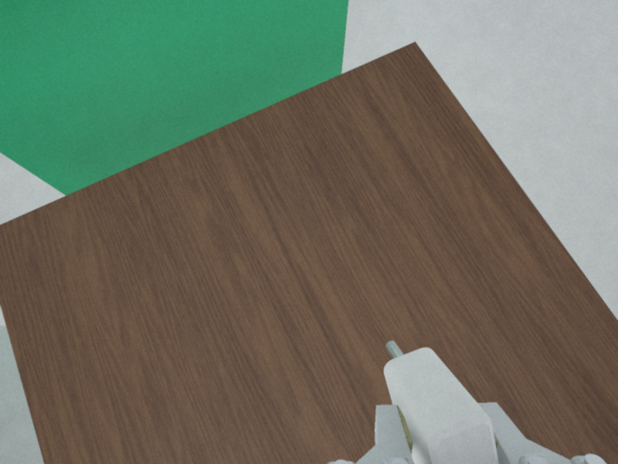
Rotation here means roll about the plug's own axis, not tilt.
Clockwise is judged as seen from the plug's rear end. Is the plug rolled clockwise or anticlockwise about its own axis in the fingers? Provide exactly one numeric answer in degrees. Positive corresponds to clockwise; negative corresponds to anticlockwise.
-16
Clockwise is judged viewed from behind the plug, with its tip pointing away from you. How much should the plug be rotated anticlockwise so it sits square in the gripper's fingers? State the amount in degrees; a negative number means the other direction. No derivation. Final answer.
-16
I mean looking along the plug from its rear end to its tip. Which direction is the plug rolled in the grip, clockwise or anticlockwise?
anticlockwise
